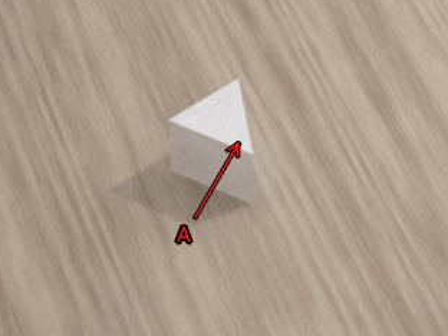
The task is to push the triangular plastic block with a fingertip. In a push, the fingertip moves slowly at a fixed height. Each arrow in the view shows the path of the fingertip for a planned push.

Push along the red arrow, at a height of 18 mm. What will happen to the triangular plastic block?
It slides, and turns counterclockwise by about 45° (seen from above).
